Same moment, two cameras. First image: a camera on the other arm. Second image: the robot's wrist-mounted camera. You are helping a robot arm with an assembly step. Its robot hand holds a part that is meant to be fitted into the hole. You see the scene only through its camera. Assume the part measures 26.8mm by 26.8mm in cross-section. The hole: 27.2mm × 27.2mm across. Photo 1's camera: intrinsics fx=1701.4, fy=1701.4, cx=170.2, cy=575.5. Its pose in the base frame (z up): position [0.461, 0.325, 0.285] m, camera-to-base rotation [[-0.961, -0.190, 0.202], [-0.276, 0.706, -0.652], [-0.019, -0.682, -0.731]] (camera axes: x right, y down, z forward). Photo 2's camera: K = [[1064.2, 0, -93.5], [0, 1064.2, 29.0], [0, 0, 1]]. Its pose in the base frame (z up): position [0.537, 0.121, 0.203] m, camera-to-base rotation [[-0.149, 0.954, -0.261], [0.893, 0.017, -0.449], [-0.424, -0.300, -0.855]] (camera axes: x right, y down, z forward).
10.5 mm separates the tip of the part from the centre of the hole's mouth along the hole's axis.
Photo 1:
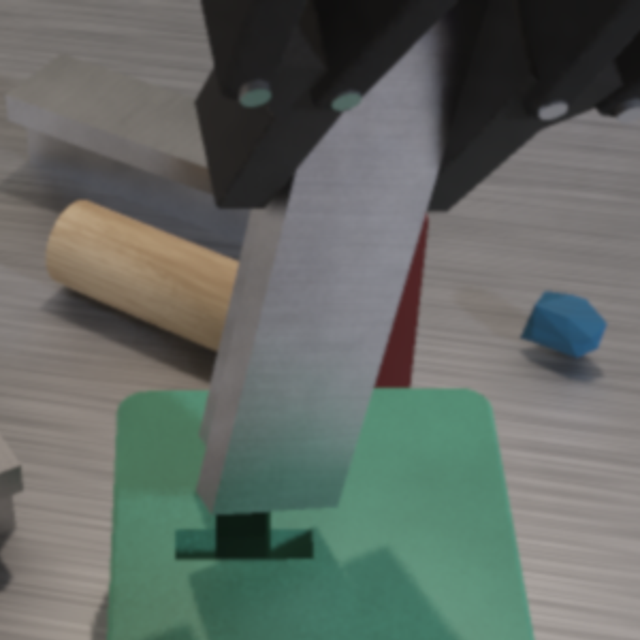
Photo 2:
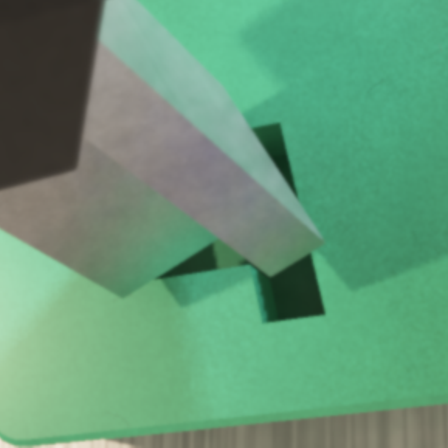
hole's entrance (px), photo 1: x=242, y=510
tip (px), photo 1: x=248, y=471
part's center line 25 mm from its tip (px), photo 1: x=277, y=360
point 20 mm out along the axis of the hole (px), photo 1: x=244, y=436
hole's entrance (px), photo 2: x=204, y=231
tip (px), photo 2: x=187, y=214
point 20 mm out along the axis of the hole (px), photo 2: x=175, y=210
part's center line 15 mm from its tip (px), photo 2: x=137, y=177
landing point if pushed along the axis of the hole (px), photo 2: x=201, y=225
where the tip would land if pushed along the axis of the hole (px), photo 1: x=247, y=509
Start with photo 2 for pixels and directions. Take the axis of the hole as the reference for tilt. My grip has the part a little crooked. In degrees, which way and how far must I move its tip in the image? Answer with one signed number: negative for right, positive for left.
12°
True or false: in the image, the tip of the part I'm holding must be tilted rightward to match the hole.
False
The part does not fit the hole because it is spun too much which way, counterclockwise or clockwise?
counterclockwise
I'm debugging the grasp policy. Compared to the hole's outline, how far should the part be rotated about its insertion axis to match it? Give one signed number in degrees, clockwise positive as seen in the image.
20°
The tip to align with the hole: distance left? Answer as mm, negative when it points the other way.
0
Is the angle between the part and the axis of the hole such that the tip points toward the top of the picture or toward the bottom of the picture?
down
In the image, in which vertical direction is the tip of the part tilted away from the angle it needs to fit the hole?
Down
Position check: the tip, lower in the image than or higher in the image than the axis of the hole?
higher
